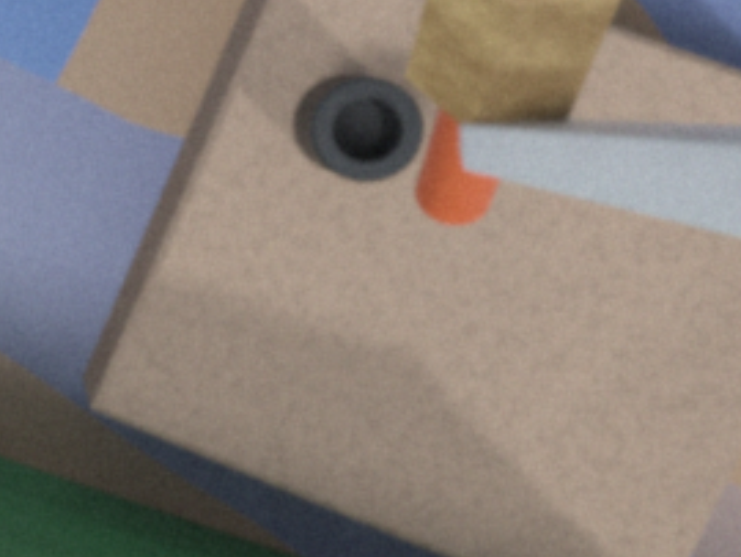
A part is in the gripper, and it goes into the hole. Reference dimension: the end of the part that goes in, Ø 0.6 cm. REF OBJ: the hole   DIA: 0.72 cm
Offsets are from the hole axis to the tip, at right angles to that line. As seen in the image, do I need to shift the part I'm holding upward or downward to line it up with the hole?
upward
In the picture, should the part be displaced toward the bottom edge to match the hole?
No
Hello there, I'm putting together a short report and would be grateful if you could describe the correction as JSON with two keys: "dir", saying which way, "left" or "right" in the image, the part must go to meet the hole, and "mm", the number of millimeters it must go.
{"dir": "right", "mm": 0.6}
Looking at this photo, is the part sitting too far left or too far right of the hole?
It's sitting too far left.
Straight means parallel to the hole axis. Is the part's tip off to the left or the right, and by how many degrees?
The right, 4°
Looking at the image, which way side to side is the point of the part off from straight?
Right
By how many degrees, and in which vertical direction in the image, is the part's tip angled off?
34° down
